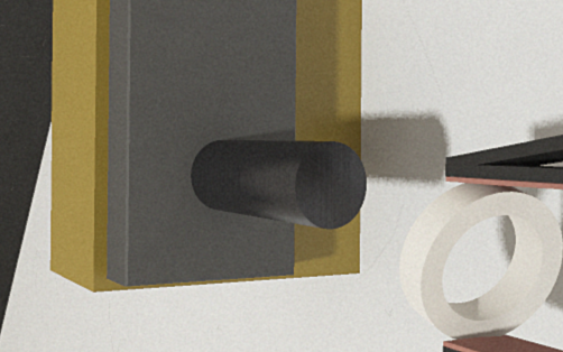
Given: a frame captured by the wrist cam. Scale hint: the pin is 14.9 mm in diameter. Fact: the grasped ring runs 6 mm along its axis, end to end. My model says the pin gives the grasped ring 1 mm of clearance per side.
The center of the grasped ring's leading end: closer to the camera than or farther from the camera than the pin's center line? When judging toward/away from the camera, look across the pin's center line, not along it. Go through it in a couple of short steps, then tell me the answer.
Leading end at (468, 253), pin at (331, 185)
Gap along the axis ≈ 18.2 mm
Pushed straight on, it lands at (387, 239)
Its miss has a component of 61.2 px farther from the camera
Scale that way ≈ 4.67 px/mm
Offset = 61.2 / 4.67 = 13.1 mm
Answer: Farther
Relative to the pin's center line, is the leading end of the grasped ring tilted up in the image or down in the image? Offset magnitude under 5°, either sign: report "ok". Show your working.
Leading end at (468, 253)
10 mm back along its center line: (513, 281)
If it were straight, that would be at (523, 262)
The difference has a component of 20.5 px down in the image
At about 7.04 px/mm, that's 20.5 / 7.04 = 2.9 mm
Its tail end leans asin(2.9 / 10) = 17° that way, so its leading end points up in the image
Answer: Up
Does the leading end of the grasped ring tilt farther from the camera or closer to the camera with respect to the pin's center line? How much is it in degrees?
Farther, 6°
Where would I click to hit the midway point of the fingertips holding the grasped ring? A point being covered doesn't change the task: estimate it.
(475, 259)
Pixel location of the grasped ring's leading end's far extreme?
(529, 262)
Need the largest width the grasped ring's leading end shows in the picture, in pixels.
157 px
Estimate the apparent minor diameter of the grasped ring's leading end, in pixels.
121 px
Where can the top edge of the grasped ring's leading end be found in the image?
(492, 179)
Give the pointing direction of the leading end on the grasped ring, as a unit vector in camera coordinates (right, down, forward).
[-0.25, -0.27, 0.93]
